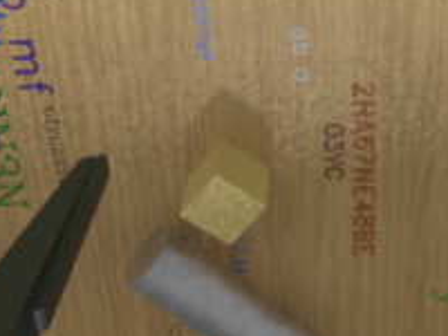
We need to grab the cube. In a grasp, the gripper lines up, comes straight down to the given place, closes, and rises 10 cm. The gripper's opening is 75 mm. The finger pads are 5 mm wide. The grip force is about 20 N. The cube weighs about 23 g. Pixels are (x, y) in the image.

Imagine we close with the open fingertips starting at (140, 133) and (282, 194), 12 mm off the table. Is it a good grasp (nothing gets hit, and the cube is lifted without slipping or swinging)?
Yes.
